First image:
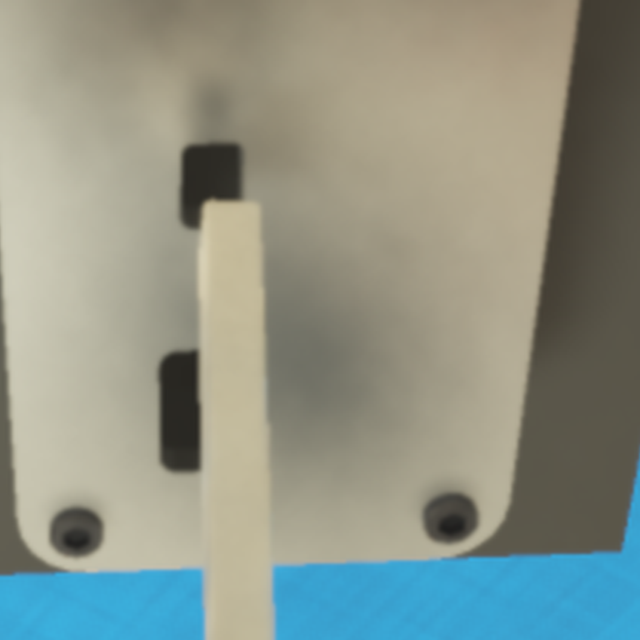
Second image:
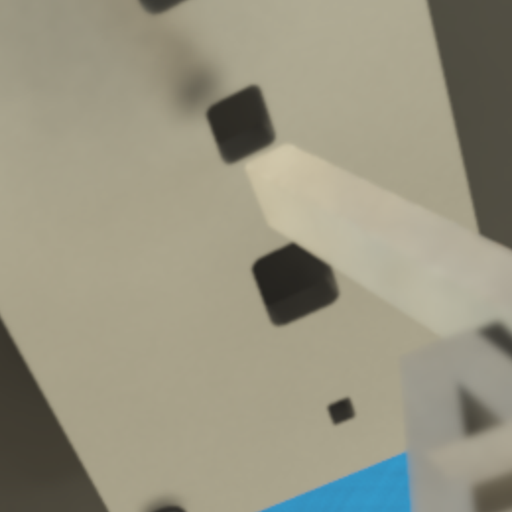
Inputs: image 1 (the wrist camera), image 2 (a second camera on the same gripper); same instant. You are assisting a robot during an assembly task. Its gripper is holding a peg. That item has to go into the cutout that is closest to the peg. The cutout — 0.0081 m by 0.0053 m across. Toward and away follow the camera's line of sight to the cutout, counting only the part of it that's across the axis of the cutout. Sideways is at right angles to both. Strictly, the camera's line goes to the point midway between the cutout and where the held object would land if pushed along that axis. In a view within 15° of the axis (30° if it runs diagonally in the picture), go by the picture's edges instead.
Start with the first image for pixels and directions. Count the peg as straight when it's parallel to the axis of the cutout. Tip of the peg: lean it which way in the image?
Left

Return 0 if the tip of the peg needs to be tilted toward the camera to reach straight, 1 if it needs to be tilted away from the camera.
1

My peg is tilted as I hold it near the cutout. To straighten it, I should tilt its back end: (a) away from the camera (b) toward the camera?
b

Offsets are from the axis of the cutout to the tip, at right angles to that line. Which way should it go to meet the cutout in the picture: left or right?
Left

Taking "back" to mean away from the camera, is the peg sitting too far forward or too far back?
too far forward

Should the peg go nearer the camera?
No
